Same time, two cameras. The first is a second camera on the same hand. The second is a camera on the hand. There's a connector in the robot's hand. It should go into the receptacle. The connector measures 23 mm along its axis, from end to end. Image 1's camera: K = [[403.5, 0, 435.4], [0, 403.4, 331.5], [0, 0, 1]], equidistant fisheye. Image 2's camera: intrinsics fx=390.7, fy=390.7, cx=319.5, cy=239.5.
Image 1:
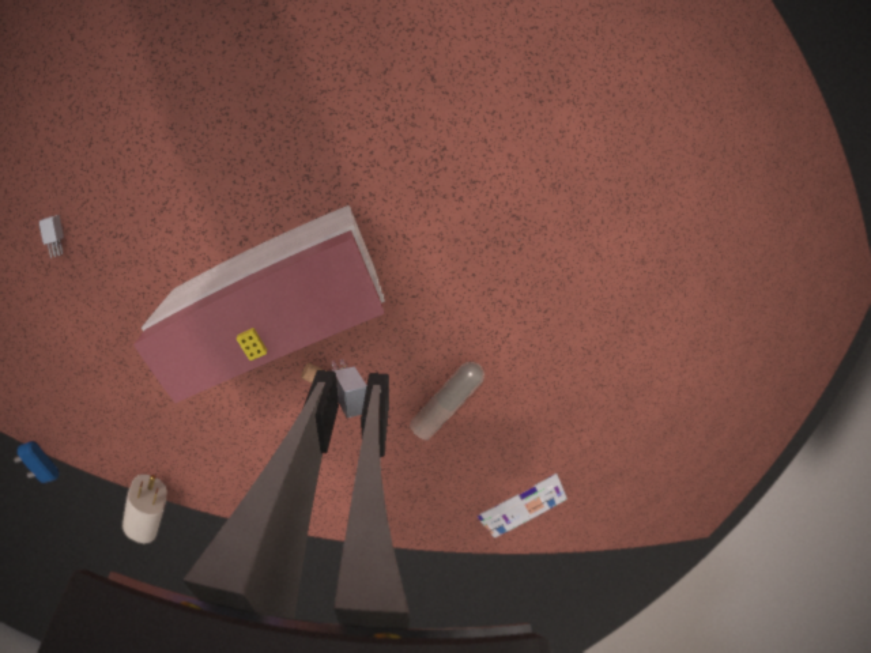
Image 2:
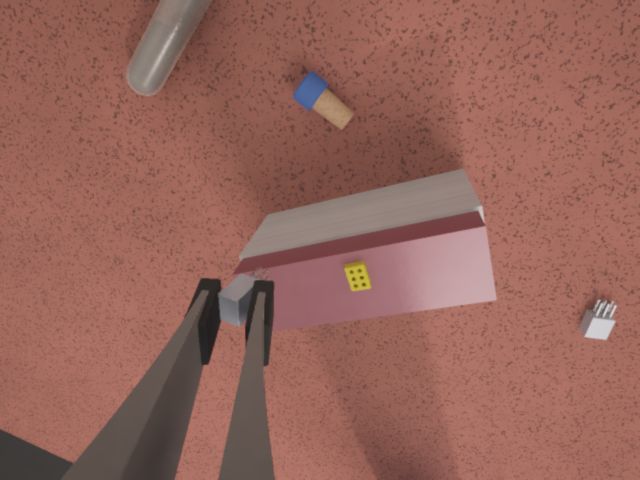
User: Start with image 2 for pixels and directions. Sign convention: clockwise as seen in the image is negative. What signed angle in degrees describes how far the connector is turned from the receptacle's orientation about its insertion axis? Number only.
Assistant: -22
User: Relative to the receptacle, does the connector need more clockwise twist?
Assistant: No.
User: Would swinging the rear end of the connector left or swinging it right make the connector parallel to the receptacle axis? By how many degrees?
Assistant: Right, 14 degrees
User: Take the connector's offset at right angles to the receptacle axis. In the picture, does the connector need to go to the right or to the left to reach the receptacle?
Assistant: It needs to go to the right.
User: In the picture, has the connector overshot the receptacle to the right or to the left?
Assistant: It has overshot to the left.
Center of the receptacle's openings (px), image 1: (251, 346)
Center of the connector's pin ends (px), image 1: (337, 369)
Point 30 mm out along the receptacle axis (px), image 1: (238, 388)
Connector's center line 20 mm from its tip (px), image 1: (353, 397)
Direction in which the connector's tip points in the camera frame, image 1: [-0.47, -0.42, 0.78]
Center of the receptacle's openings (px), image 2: (357, 278)
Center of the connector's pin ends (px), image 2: (264, 276)
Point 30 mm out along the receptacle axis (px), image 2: (350, 325)
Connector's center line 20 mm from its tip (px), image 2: (234, 305)
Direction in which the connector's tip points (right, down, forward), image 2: [0.41, -0.43, 0.81]
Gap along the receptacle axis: 14.4 mm
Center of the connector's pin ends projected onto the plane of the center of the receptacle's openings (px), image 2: (274, 257)
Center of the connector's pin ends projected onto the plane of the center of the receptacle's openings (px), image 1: (336, 350)
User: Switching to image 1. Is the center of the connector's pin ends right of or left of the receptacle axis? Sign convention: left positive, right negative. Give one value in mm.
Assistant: -36.0
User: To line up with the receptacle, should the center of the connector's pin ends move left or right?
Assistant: Left
